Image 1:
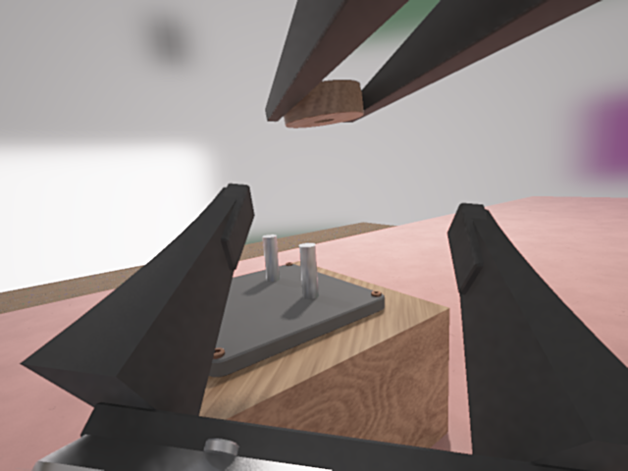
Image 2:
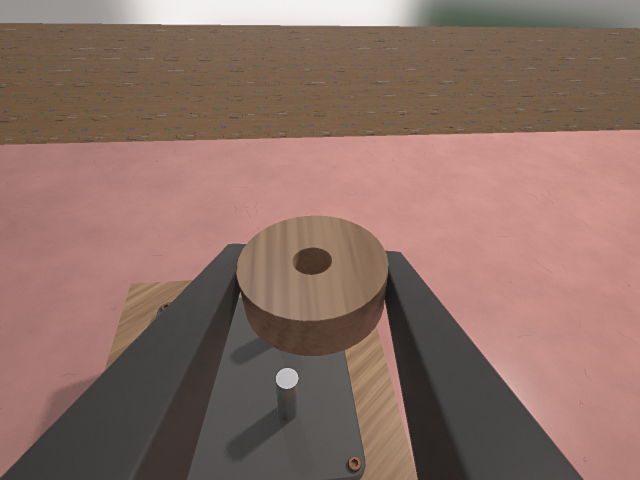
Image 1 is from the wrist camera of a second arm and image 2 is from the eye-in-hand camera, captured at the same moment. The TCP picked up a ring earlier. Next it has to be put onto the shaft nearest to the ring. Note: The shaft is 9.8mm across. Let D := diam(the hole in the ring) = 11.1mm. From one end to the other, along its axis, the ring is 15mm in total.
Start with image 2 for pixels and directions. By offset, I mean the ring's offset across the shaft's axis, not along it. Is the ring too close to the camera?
Yes.
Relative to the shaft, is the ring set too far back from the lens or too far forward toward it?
Too far forward toward the lens, 10.9 mm.
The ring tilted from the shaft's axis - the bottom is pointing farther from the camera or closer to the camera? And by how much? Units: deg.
closer, 2°
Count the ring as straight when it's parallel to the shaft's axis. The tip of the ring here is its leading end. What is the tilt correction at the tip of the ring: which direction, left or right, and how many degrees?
Left, 4°
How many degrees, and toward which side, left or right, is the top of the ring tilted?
4 degrees, left
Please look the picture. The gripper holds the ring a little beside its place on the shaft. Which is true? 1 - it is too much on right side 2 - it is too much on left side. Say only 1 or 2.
1
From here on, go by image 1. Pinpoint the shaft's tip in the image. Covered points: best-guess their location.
(307,245)
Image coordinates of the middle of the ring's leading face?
(324,120)
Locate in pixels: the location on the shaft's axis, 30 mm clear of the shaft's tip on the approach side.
(303,193)
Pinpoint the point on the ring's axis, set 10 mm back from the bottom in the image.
(321,101)
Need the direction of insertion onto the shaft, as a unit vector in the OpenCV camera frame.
[0.06, 0.98, 0.19]
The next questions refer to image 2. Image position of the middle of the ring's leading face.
(314,296)
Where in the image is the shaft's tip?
(287,378)
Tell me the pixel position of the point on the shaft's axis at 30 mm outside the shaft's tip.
(286,338)
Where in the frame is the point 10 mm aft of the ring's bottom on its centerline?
(312,273)
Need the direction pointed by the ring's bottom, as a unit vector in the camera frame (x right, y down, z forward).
[0.04, 0.76, 0.65]
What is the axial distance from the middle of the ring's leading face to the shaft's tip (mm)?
68.1 mm
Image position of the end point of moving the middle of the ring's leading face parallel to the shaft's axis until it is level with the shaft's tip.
(308,402)
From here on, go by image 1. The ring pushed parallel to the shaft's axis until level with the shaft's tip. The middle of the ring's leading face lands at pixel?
(330,245)
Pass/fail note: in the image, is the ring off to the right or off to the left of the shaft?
Off to the right
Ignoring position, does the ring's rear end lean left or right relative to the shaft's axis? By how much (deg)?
left, 5°
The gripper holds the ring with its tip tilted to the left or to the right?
The tip is tilted to the right.
